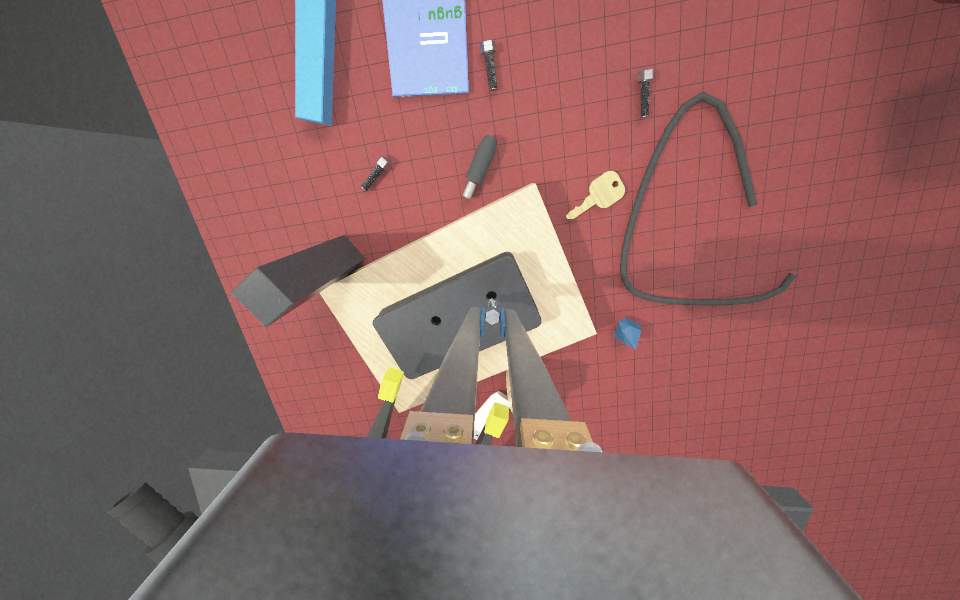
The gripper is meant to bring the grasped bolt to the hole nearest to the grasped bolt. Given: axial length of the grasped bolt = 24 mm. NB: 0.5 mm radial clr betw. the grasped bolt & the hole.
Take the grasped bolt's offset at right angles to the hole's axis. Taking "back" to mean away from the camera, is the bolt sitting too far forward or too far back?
too far back

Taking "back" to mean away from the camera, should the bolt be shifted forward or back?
forward

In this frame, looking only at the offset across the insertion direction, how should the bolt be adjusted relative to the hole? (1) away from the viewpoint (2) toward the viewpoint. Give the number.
2
